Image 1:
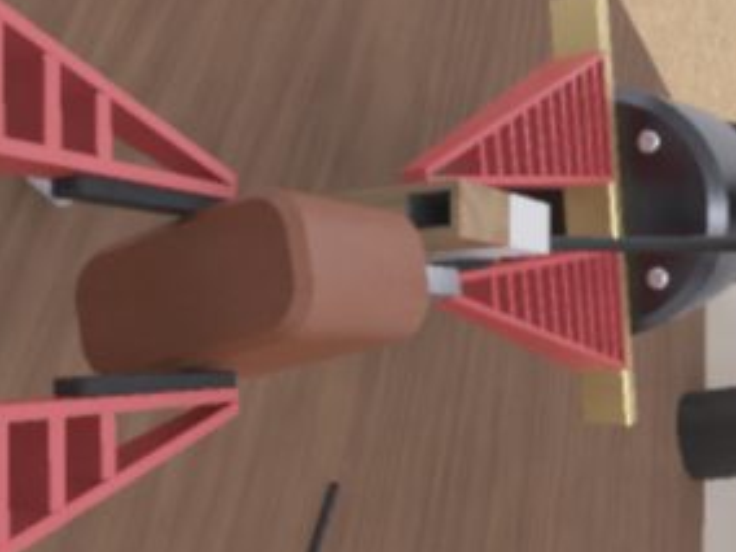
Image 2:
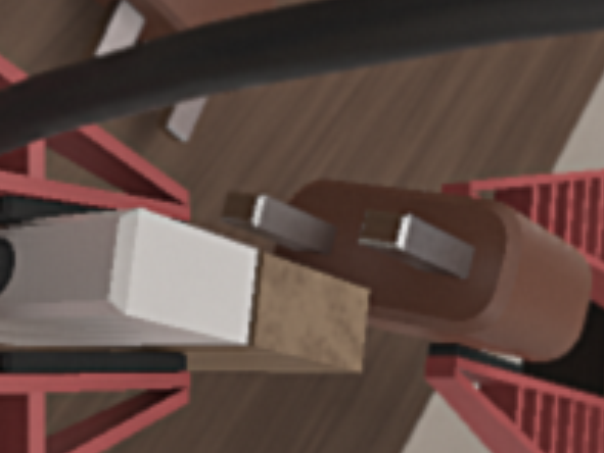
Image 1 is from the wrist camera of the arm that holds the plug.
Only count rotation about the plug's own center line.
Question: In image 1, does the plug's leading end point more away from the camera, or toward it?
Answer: away
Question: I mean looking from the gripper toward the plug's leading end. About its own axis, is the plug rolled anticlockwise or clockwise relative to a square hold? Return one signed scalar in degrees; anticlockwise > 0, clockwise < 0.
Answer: 10
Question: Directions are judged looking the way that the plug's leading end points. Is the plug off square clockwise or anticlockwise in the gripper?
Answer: anticlockwise
